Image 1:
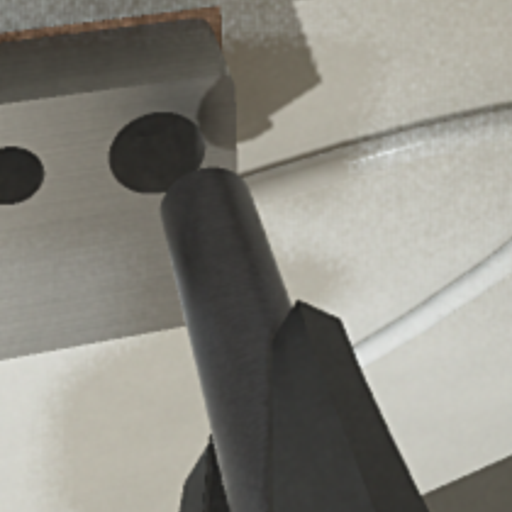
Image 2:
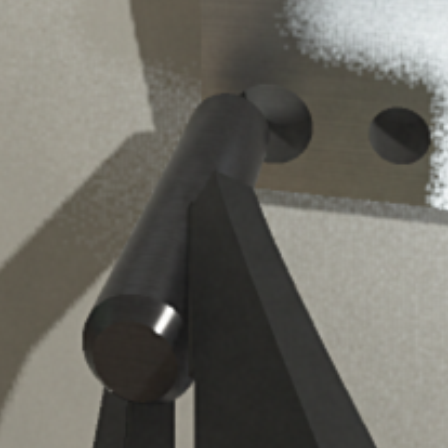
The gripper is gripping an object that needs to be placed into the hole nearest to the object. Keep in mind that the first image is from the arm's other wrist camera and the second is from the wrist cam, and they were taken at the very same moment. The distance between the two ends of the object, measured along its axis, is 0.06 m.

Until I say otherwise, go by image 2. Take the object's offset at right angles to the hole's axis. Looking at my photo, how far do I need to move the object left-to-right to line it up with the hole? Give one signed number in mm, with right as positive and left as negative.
+6.3 mm

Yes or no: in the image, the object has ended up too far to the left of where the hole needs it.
Yes

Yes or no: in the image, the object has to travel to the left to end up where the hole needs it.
No

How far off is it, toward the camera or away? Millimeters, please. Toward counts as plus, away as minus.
+1.1 mm

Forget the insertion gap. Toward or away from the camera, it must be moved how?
Away from the camera
